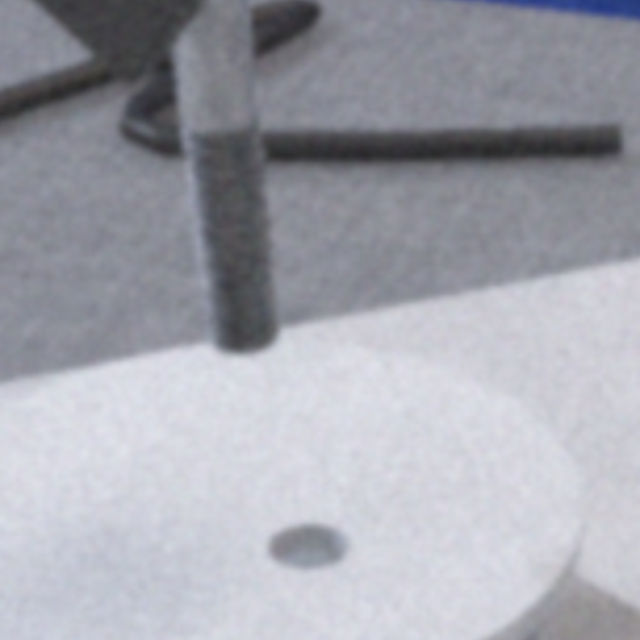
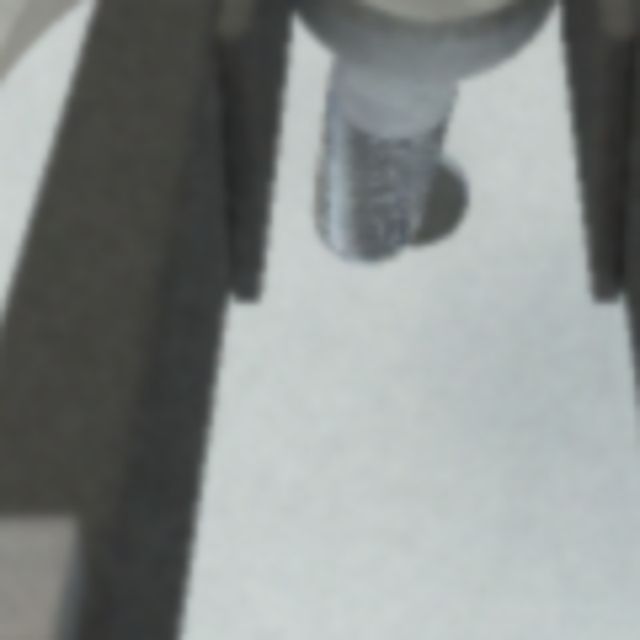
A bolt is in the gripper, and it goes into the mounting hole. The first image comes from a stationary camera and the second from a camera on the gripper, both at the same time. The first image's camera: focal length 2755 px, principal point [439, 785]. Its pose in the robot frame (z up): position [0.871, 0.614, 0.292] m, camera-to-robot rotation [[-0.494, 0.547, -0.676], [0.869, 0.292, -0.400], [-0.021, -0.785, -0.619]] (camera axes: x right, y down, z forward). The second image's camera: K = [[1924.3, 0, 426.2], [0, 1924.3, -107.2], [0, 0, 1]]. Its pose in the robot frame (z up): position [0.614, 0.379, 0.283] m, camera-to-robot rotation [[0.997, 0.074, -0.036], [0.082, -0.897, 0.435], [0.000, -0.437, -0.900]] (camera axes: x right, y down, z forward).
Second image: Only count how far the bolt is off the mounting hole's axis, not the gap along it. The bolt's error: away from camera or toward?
Toward the camera.

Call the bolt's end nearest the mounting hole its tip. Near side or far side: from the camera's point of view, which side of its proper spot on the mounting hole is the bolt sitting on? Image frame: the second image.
Near side
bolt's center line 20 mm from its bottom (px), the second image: [381, 138]
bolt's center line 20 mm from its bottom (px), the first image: [229, 206]
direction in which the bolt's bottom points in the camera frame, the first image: [0.04, 0.72, 0.69]
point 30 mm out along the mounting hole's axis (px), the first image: [297, 353]
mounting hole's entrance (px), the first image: [308, 546]

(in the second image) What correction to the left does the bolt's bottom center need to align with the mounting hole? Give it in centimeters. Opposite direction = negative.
-0.50

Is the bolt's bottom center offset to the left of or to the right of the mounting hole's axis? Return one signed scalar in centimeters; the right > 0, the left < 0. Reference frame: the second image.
-0.50
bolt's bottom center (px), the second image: [366, 214]
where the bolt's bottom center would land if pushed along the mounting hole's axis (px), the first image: [256, 514]
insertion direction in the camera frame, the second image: [0.00, 0.44, 0.90]
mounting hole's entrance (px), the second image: [416, 194]
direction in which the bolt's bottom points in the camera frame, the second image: [-0.09, 0.46, 0.89]
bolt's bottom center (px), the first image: [243, 336]
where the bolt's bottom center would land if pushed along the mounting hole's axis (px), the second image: [373, 291]
